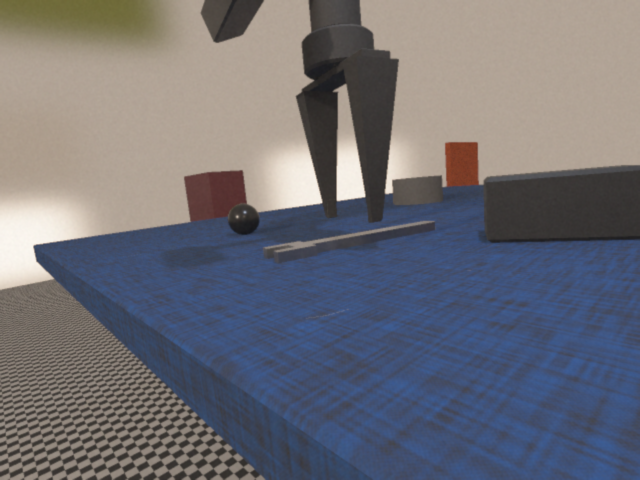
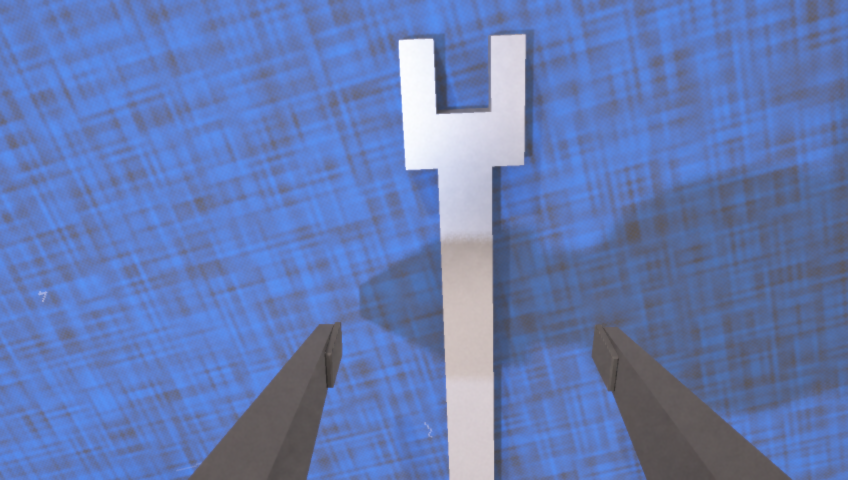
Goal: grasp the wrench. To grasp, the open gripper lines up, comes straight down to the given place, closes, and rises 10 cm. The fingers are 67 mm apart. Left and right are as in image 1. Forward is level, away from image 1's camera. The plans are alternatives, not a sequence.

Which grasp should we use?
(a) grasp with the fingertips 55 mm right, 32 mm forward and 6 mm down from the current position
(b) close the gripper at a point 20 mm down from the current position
(b)

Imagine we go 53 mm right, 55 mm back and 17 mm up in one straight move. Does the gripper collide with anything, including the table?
No.

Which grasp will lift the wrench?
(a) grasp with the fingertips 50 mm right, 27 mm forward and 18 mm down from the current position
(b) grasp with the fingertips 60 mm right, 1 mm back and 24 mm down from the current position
(a)

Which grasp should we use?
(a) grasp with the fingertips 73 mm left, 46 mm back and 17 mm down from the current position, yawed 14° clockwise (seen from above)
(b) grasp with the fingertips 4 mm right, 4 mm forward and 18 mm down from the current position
(b)

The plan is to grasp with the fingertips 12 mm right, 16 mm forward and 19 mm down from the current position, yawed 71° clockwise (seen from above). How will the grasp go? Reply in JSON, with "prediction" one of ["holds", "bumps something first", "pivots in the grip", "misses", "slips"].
{"prediction": "bumps something first"}

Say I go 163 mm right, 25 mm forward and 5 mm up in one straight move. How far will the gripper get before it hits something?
About 82 mm
